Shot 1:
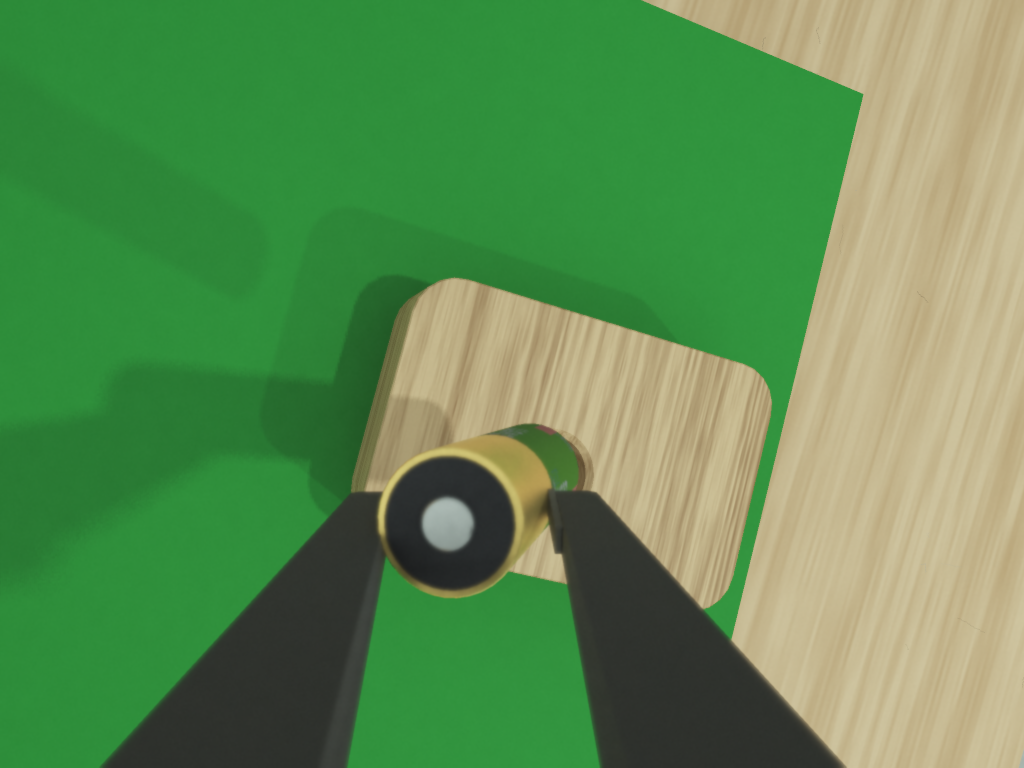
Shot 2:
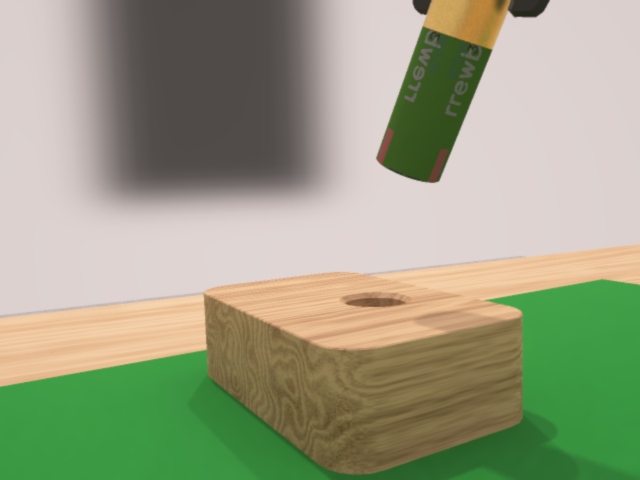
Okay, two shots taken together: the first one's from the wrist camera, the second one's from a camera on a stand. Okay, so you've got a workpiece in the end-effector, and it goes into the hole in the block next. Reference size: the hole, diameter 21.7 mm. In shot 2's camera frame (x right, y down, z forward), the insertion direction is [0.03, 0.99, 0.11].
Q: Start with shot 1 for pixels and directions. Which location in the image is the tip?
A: (530, 471)

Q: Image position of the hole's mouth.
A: (550, 475)

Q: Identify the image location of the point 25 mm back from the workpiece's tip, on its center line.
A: (509, 485)

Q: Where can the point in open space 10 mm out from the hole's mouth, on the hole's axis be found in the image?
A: (561, 478)

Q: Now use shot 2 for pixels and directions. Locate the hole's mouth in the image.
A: (375, 299)

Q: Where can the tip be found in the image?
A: (407, 169)

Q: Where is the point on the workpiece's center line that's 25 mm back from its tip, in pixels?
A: (437, 91)

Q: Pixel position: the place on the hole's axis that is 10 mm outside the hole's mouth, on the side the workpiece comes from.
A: (374, 270)

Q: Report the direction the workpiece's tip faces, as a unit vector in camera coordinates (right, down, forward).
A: [-0.29, 0.87, 0.39]

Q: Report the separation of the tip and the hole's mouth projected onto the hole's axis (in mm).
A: 44

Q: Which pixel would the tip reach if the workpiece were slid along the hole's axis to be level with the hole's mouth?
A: (409, 309)

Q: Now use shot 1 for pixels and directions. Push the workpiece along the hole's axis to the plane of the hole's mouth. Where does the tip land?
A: (482, 456)

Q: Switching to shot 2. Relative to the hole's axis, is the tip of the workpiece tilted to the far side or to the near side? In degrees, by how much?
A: 16° to the far side

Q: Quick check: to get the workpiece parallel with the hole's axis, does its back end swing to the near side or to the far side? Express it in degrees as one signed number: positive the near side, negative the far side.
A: -16

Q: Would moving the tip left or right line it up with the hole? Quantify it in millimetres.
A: 11 mm left

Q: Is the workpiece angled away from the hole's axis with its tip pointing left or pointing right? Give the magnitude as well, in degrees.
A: 21° left

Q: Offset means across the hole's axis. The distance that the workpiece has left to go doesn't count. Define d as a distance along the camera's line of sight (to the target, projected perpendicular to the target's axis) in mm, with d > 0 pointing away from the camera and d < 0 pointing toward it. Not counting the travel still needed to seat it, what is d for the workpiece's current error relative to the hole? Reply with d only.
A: -16

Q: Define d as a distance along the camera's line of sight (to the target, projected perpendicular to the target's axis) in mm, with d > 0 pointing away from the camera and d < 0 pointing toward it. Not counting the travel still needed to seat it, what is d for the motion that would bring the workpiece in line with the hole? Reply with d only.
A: 16

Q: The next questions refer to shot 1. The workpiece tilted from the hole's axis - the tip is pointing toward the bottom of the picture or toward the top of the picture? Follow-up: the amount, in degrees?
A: 8° up

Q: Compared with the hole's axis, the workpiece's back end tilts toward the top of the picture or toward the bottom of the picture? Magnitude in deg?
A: 8° down

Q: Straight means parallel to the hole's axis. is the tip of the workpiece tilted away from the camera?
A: yes

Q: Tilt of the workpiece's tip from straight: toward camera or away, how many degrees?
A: Away, 25°
